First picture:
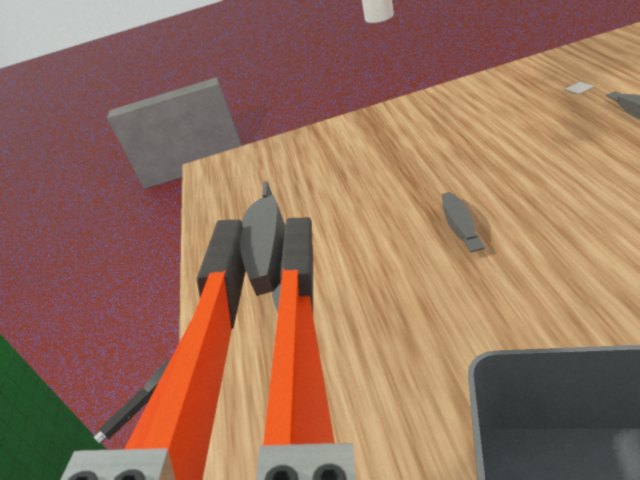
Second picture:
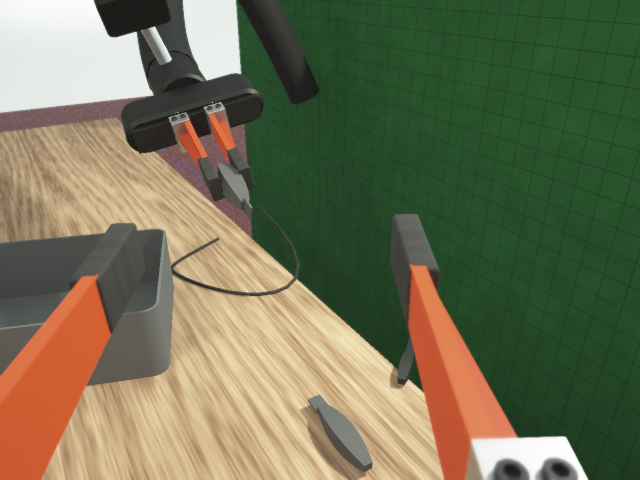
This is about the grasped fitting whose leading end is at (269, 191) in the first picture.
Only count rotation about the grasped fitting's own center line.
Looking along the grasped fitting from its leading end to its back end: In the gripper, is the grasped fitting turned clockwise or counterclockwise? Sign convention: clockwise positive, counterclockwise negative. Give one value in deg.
15
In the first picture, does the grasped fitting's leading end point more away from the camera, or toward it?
Away
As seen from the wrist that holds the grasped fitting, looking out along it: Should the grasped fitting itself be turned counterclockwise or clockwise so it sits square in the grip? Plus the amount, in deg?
Clockwise, 15°
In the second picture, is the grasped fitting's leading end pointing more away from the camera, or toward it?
Toward
